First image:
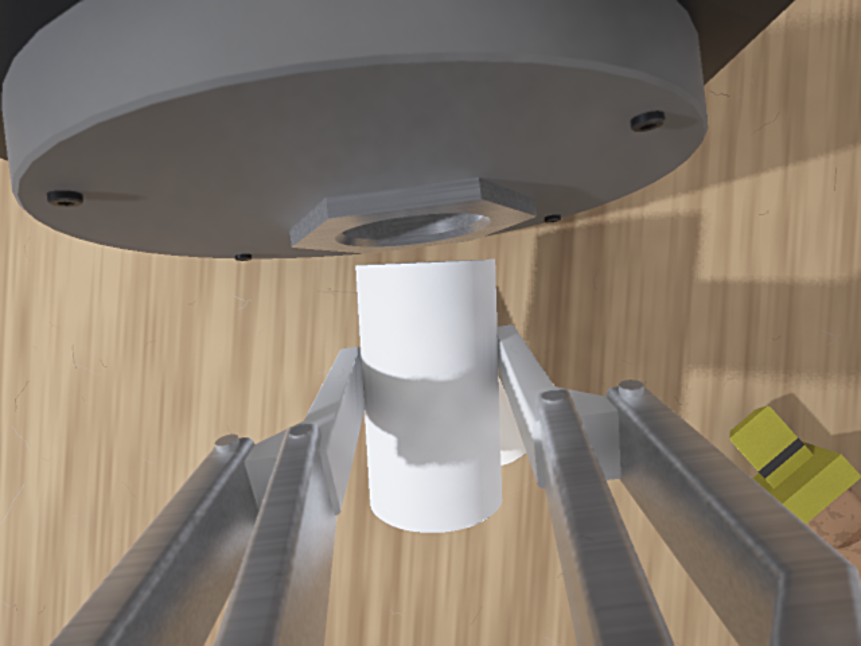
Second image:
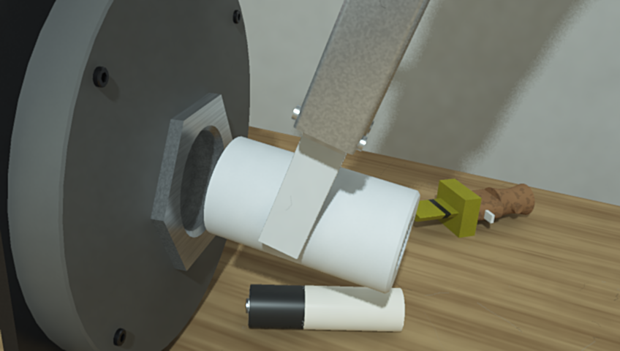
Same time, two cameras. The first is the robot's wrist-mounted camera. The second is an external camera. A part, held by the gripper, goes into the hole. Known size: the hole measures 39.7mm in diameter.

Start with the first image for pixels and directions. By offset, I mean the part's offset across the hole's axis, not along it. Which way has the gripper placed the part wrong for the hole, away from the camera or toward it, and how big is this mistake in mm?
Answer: Away from the camera, 1 mm.
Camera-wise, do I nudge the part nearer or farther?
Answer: nearer
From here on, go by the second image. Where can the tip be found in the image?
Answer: (227, 185)
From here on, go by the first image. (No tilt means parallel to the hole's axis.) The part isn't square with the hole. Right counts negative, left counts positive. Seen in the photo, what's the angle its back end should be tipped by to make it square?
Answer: -4°
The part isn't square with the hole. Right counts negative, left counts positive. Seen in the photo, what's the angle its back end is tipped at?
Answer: 4°
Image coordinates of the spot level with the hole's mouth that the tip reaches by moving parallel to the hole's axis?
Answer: (421, 231)
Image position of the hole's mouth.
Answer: (413, 232)
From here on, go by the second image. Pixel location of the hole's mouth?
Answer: (204, 181)
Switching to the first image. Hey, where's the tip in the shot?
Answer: (425, 262)
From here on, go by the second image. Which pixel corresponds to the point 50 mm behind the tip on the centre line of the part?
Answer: (349, 225)
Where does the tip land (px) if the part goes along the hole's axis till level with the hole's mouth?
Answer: (206, 181)
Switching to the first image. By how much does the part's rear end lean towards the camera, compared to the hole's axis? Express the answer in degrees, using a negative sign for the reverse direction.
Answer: -7
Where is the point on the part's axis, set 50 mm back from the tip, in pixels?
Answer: (433, 433)
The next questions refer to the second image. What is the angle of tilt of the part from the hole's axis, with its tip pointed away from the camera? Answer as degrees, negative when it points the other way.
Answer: +1
